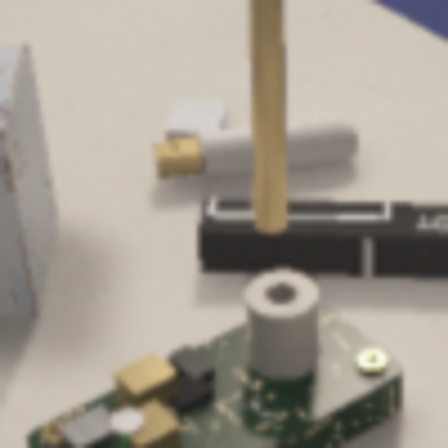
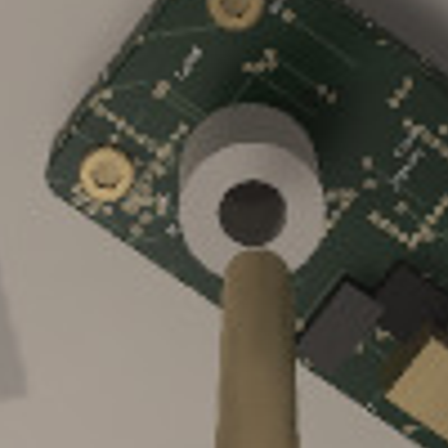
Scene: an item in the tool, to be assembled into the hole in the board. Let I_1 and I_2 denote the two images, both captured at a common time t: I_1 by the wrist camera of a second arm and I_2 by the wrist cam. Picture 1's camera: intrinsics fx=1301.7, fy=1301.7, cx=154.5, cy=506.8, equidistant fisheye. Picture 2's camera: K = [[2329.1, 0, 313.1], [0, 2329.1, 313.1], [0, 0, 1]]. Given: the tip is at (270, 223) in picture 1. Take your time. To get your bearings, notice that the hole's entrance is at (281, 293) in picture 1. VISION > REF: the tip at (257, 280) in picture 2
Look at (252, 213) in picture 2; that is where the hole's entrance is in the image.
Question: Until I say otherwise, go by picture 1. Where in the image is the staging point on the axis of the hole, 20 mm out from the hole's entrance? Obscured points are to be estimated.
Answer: (278, 210)
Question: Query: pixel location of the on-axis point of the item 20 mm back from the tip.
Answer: (269, 132)
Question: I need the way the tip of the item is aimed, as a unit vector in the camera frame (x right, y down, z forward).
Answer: [0.07, 0.70, 0.71]
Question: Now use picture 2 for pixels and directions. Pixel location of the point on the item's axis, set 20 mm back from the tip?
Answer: (257, 348)
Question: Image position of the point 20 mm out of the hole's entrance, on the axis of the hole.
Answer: (258, 274)
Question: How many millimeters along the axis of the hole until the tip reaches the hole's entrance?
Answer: 16.8 mm
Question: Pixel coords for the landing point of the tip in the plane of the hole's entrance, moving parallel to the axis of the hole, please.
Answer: (252, 228)
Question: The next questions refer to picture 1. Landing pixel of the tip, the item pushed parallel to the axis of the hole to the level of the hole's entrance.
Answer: (274, 292)
